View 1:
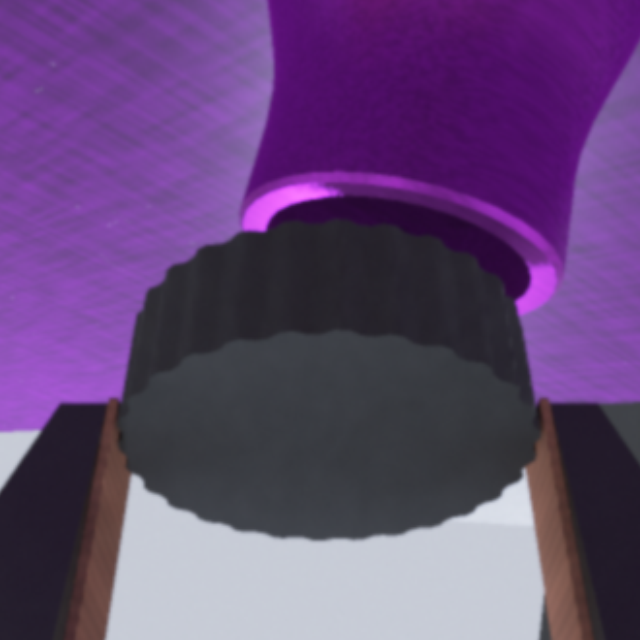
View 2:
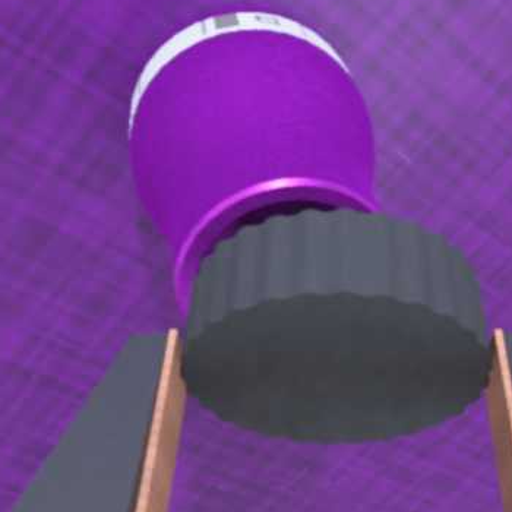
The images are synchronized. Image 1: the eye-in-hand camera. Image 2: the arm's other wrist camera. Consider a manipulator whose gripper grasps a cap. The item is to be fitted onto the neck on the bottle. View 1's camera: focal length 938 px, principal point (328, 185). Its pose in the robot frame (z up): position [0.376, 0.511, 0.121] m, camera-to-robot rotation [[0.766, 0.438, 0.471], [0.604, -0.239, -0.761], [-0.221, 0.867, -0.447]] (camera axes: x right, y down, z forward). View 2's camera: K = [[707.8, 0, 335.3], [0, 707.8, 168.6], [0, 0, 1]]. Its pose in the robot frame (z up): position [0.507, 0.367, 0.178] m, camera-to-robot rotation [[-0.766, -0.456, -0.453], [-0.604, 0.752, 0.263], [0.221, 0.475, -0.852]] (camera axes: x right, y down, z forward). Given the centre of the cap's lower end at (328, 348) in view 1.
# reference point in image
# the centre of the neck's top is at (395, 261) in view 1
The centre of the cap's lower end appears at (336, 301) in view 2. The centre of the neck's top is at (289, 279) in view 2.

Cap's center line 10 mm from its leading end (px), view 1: (328, 418)
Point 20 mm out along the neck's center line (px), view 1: (363, 412)
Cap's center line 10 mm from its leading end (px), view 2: (336, 354)
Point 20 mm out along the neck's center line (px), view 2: (310, 354)
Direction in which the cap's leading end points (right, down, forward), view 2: [0.00, -0.72, 0.70]
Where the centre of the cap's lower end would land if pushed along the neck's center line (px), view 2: (321, 260)
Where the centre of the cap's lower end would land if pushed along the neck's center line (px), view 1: (348, 261)

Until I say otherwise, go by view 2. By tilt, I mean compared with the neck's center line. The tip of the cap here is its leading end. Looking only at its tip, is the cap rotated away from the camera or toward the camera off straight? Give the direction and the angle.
Toward the camera, 14°

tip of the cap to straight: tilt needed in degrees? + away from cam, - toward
+14°

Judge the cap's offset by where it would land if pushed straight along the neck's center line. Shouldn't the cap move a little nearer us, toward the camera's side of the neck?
No
